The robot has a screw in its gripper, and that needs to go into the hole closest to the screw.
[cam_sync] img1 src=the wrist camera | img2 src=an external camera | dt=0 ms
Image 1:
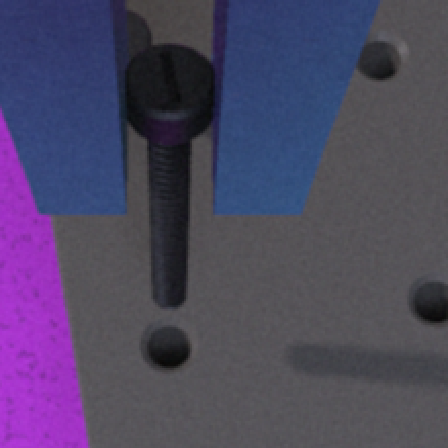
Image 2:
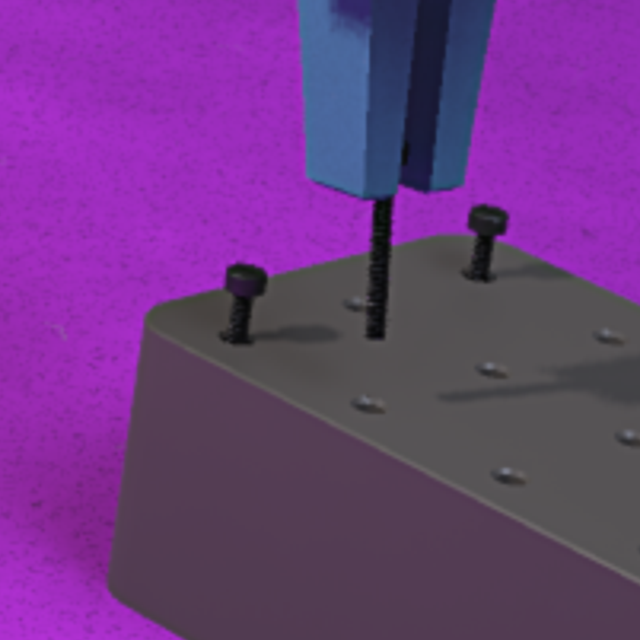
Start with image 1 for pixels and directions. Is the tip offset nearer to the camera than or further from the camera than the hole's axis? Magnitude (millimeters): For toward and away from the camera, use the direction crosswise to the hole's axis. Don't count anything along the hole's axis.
1.3 mm further
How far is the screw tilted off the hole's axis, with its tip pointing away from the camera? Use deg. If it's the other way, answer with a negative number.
-8.8
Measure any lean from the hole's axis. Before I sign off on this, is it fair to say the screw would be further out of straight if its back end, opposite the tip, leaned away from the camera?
Yes
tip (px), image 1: [169, 295]
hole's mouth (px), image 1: [169, 345]
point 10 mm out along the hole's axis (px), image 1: [168, 307]
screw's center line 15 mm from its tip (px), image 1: [169, 189]
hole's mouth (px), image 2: [370, 405]
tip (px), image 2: [374, 338]
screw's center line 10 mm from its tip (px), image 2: [379, 264]
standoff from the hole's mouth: 9.1 mm
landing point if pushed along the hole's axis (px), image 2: [364, 401]
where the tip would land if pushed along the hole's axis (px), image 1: [170, 331]
